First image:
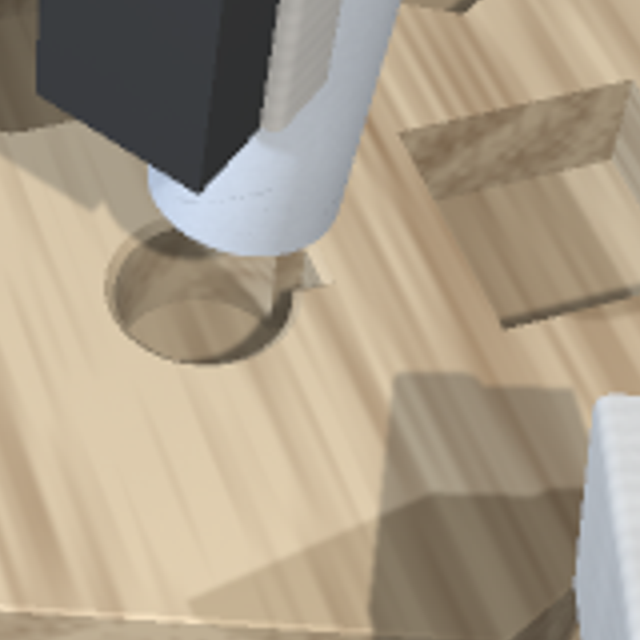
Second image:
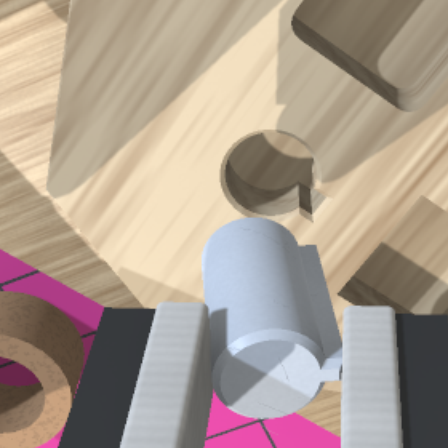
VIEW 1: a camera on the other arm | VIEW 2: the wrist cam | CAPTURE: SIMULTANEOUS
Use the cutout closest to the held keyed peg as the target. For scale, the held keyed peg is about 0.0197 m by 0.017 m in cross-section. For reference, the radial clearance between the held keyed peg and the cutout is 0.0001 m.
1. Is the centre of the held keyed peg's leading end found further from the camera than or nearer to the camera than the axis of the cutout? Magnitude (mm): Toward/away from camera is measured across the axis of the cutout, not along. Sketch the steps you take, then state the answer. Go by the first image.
The first image: tip at (242, 193), cutout at (204, 286)
The second image: tip at (250, 256), cutout at (270, 176)
Let g be the gap along the axis, d the offset away from the first image's camera, and s the offset to the right in the first image
s ≈ 2.9 mm
In the first image it looks 8.3 mm out along the axis: 0.64 g + 0.77 d - 0.01 s = 8.3
In the second image it looks 13.6 mm out along the axis: 0.42 g - 0.5 d + 0.76 s = 13.6
Solving: g = 20.1 mm, d = -5.9 mm
=> nearer, 5.9 mm
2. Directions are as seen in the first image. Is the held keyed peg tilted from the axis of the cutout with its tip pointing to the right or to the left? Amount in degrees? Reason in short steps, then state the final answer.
Tip at (242, 193)
10 mm back along its center line: (263, 110)
If it were straight, that would be at (248, 113)
The difference has a component of 14.4 px to the right
At about 11.96 px/mm, that's 14.4 / 11.96 = 1.2 mm
Its back end leans asin(1.2 / 10) = 7° that way, so its tip points to the left
=> left, 7 degrees
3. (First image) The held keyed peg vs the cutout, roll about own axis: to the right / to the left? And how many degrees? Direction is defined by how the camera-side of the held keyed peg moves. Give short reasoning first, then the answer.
Across its tip, its midline runs from (174, 151) to (311, 235)
Matched to the cutout, that would run from (214, 134) to (271, 254)
So it's rolled about 36° to the right
=> right, 36 degrees
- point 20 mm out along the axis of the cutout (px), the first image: (212, 143)
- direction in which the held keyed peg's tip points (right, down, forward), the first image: [-0.20, 0.66, 0.72]
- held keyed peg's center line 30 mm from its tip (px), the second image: (268, 366)
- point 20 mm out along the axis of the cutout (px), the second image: (270, 226)
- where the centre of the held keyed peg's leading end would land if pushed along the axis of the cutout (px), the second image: (252, 204)
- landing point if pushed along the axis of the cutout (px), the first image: (231, 337)
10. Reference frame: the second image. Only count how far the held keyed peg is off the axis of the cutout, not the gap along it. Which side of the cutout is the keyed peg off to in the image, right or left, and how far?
Left, 3.3 mm
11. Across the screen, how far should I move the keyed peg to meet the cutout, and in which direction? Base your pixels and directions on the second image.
3.3 mm to the right
